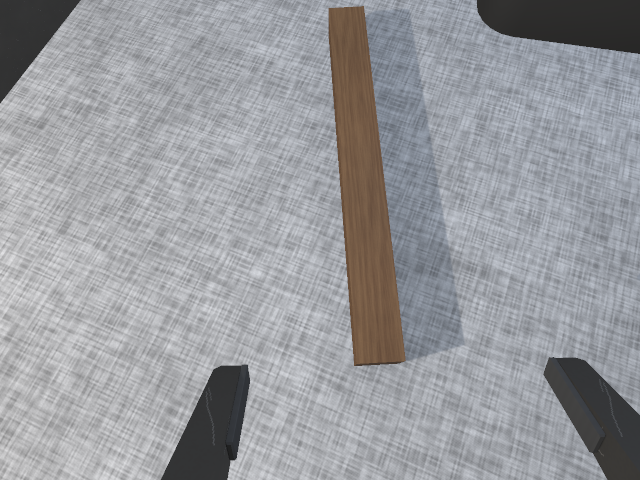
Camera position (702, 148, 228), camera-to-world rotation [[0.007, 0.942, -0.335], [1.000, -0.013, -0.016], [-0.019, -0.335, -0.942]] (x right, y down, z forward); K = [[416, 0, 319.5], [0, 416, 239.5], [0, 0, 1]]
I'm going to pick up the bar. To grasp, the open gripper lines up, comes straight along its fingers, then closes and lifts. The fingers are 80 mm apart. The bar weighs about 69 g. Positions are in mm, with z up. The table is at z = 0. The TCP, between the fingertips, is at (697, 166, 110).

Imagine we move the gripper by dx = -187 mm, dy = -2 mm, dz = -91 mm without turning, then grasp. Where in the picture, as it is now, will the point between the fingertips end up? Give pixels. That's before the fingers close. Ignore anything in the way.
(350, 62)

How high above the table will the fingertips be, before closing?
19 mm

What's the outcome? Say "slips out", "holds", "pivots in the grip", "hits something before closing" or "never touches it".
holds
